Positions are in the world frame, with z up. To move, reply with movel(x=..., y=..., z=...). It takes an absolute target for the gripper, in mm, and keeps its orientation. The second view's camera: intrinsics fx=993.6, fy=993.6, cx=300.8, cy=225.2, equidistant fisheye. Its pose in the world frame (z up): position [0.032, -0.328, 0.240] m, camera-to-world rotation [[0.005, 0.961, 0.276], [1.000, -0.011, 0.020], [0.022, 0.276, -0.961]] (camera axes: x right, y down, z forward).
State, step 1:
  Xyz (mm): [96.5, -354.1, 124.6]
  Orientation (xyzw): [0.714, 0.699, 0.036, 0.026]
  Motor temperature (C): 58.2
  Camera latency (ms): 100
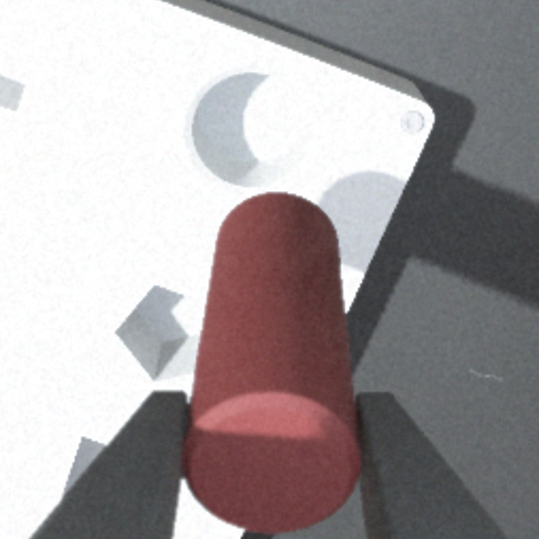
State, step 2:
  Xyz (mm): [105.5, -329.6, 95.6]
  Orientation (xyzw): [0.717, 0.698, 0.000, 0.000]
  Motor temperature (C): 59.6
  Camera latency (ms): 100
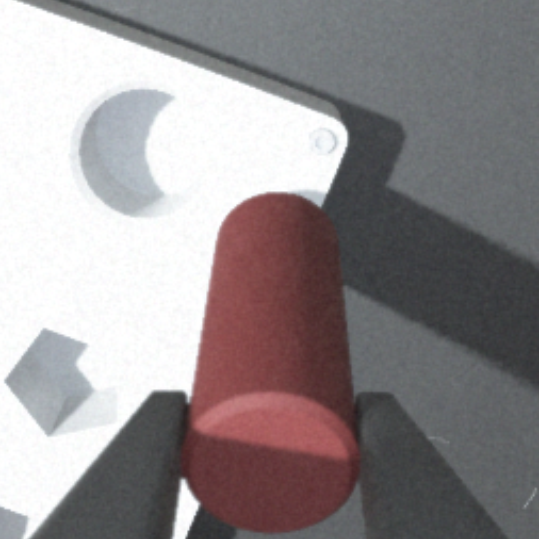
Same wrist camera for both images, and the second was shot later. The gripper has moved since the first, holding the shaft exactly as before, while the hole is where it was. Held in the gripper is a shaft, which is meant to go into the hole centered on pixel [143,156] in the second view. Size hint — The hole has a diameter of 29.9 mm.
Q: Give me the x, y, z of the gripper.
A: [105.5, -329.6, 95.6]
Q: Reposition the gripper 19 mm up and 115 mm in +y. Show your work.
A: Now at [105.5, -329.6, 95.6]
Move by [0.0, 115.0, 19.0]
x: 105.5 + 0.0 = 105.5
y: -329.6 + 115.0 = -214.6
z: 95.6 + 19.0 = 114.6
=> movel(x=105.5, y=-214.6, z=114.6)
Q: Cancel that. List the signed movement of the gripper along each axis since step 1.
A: [9.0, 24.5, -29.0]
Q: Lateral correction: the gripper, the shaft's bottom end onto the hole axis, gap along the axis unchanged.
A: movel(x=86.5, y=-359.2, z=95.6)
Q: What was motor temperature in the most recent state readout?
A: 59.6 C
